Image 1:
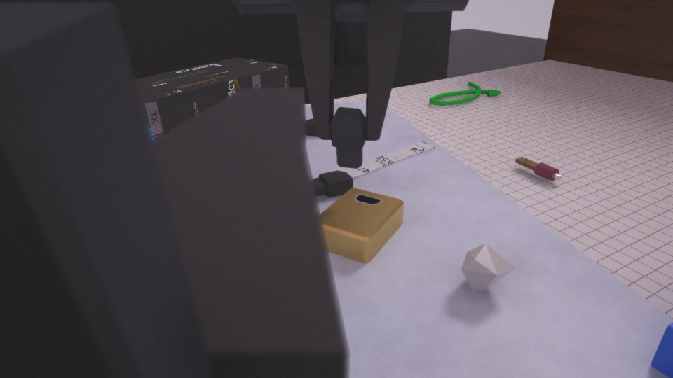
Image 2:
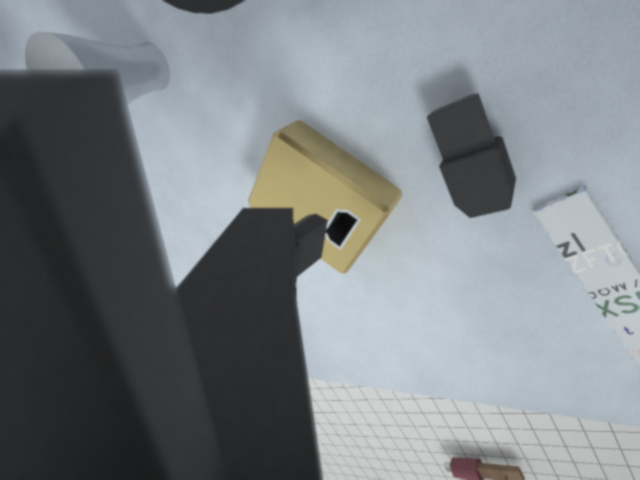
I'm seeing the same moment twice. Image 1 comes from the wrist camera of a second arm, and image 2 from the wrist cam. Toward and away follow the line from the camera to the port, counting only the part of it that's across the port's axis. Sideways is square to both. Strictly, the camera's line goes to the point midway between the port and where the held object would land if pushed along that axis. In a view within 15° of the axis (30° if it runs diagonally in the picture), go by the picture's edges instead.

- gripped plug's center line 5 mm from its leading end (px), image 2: [305, 240]
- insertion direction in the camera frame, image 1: [0.03, 0.89, 0.46]
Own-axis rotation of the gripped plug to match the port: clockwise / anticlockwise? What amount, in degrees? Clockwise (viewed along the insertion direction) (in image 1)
clockwise, 17°
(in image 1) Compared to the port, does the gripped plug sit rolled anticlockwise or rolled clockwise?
anticlockwise
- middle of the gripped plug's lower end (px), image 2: [315, 233]
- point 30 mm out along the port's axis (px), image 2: [300, 272]
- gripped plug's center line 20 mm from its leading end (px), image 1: [348, 135]
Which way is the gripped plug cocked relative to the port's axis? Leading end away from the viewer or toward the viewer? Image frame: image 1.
away
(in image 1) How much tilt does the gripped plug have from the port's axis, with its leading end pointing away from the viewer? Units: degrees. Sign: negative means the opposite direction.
10
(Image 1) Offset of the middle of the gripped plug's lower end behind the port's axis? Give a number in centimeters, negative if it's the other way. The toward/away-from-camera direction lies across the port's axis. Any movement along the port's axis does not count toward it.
0.23
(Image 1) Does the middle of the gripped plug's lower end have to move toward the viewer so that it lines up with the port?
yes
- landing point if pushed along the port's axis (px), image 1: [350, 198]
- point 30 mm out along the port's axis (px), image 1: [367, 154]
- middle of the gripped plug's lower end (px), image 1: [349, 164]
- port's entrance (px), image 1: [367, 199]
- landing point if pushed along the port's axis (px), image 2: [345, 202]
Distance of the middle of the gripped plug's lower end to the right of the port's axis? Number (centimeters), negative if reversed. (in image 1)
-1.07
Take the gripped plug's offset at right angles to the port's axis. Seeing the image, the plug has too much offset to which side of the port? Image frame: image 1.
The left
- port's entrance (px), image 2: [339, 227]
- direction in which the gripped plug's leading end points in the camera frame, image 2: [0.60, -0.44, 0.66]
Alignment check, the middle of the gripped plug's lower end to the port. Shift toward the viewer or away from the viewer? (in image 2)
away
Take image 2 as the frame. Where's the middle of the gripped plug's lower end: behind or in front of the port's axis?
in front
